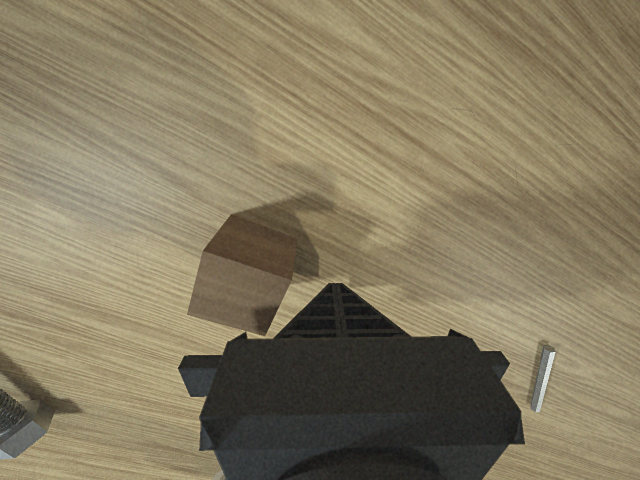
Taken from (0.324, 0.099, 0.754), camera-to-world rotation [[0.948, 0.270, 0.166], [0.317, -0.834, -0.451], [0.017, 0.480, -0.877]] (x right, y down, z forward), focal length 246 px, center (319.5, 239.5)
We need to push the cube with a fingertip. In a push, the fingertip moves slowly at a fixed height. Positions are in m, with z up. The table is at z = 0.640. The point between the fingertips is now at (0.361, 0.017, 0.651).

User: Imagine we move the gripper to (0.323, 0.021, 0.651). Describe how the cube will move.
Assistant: It slides along with almost no turn.

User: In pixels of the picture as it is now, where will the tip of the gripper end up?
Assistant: (266, 270)

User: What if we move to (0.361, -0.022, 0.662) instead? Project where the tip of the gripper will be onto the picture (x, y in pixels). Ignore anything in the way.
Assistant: (313, 356)

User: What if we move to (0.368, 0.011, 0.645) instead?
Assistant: (341, 297)

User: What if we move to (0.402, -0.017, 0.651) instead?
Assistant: (377, 348)
